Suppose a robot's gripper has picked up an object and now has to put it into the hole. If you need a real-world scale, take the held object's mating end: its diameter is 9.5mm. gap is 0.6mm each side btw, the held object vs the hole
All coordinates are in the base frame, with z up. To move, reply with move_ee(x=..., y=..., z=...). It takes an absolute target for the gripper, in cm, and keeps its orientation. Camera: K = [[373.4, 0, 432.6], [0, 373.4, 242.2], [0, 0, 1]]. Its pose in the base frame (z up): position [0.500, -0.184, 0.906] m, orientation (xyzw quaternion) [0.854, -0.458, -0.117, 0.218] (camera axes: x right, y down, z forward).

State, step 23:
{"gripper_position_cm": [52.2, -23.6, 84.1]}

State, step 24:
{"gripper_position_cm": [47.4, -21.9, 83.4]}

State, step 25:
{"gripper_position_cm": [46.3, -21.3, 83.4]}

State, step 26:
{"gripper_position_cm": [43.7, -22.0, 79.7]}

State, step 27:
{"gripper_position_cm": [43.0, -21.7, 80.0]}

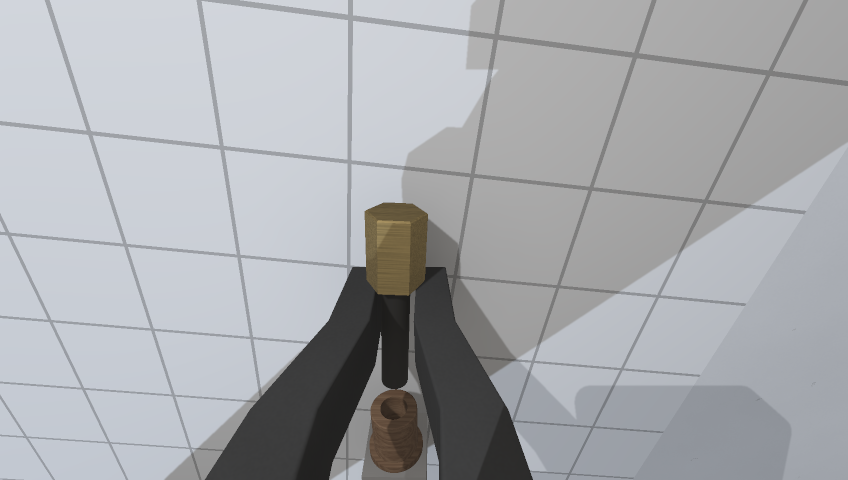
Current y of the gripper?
-21.7 cm
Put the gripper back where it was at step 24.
move_ee(x=47.4, y=-21.9, z=83.4)
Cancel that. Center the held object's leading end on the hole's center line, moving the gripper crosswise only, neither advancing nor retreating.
move_ee(x=42.9, y=-21.6, z=79.8)
